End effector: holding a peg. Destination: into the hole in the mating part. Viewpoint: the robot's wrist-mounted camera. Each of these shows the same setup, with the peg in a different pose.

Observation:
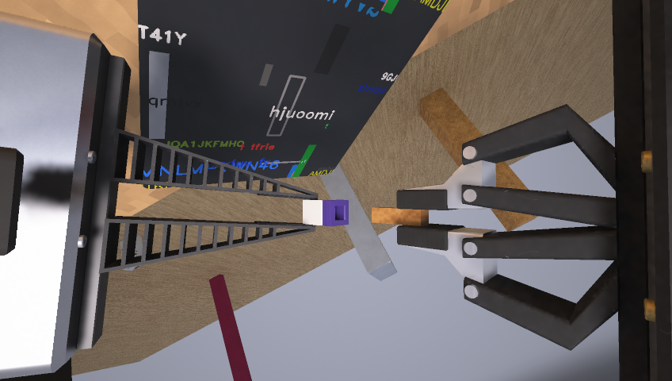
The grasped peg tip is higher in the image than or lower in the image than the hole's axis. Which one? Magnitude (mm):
0.0 mm
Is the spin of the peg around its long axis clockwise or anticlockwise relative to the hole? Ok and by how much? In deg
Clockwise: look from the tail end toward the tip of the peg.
0°
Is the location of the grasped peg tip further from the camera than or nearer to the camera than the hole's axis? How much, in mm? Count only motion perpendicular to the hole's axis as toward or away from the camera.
0.0 mm
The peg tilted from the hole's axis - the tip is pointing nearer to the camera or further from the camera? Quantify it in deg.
0°
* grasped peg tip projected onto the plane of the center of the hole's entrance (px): (340, 212)

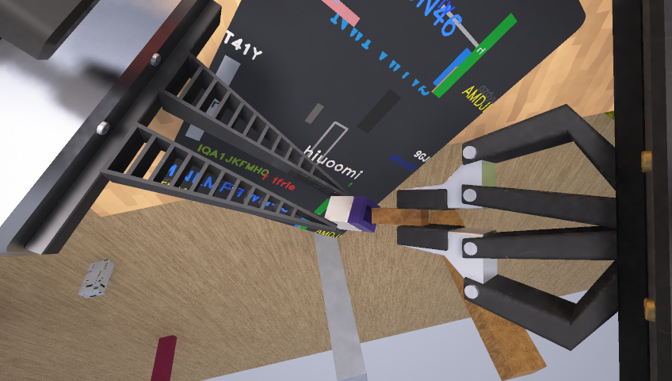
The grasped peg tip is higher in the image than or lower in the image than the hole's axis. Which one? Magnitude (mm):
0.2 mm lower
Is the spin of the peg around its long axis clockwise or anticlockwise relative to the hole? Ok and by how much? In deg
24° anticlockwise
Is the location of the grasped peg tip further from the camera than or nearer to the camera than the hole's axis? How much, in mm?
2.2 mm further
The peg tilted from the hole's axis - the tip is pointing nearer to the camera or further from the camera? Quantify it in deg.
0°
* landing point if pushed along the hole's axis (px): (372, 215)

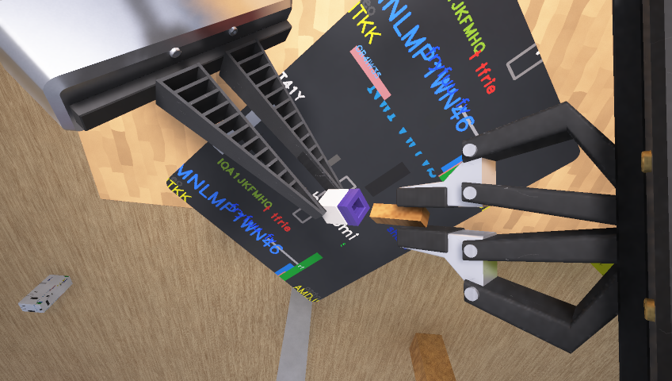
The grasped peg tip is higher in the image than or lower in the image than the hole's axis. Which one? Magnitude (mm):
2.7 mm lower
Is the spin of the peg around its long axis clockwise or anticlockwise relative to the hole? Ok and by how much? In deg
19° anticlockwise
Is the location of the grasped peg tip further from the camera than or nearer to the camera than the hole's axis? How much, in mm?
2.7 mm nearer
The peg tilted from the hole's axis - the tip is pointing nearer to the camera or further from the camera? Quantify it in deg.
3° nearer
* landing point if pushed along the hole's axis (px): (355, 212)

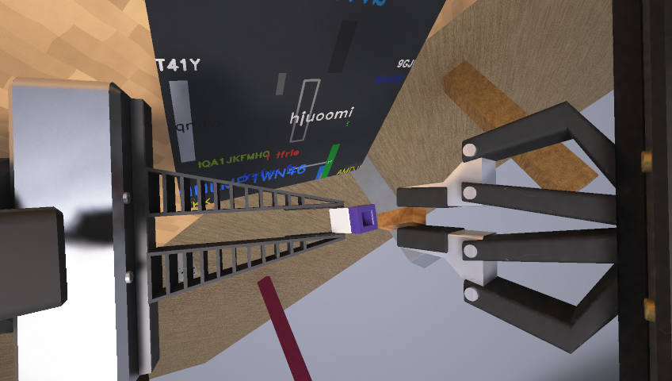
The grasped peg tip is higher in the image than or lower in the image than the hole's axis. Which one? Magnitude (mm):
2.0 mm lower
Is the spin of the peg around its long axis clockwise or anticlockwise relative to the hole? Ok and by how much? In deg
22° clockwise
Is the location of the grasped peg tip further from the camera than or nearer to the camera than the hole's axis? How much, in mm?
0.9 mm nearer
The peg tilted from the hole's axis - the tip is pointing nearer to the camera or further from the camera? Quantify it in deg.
13° further
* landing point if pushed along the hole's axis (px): (366, 222)

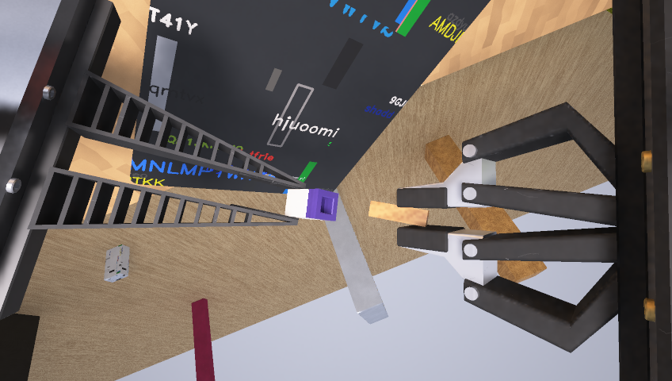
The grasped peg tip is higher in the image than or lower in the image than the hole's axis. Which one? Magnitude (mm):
0.8 mm lower
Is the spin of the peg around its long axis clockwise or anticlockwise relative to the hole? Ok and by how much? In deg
4° anticlockwise
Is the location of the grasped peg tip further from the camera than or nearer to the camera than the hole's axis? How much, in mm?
12.9 mm further
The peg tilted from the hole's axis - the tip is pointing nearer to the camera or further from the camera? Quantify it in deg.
21° nearer
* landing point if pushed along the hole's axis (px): (345, 207)

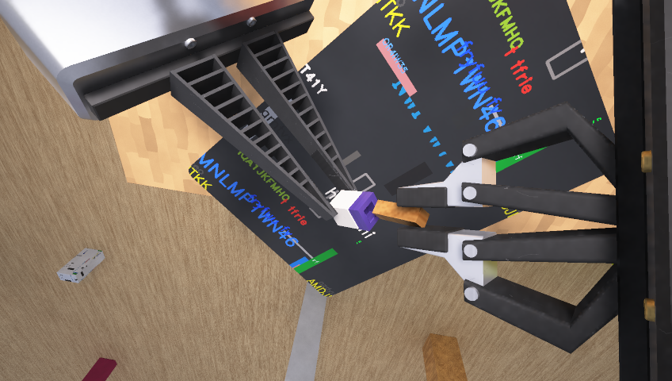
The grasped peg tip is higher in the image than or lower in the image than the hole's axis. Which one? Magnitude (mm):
1.5 mm higher
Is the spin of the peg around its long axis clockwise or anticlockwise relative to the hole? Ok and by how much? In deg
23° anticlockwise
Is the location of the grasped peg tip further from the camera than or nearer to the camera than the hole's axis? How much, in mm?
2.2 mm further
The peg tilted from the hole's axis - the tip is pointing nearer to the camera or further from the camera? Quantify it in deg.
4° further
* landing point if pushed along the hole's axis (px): (374, 208)

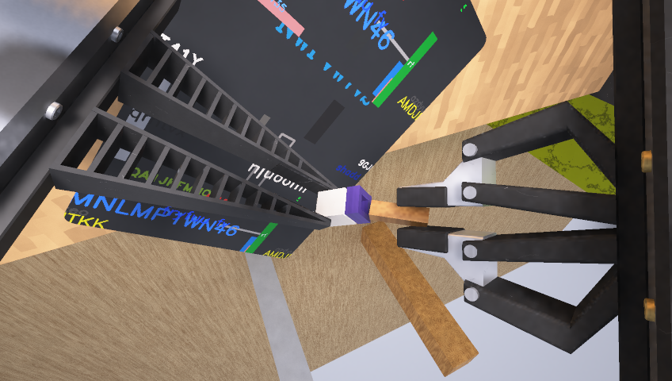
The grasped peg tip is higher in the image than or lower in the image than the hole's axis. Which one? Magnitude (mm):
2.9 mm lower
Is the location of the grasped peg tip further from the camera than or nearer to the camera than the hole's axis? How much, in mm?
2.0 mm nearer
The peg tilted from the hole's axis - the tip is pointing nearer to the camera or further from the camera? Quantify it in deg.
15° nearer
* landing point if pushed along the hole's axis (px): (364, 210)

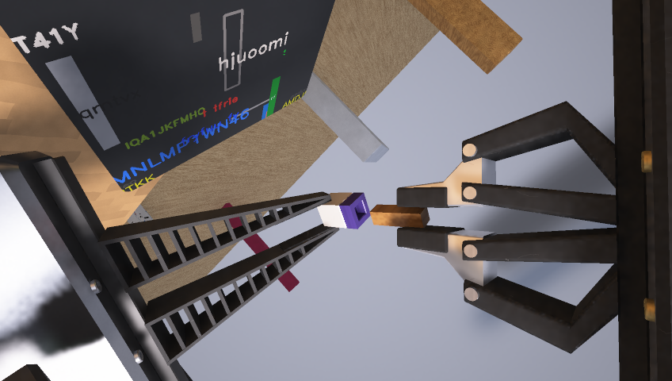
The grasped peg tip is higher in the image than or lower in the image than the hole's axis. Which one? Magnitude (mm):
1.6 mm lower
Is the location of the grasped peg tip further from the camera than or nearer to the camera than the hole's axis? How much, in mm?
2.5 mm nearer
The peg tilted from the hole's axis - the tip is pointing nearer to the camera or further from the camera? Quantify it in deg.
0°
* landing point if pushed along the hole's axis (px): (357, 213)
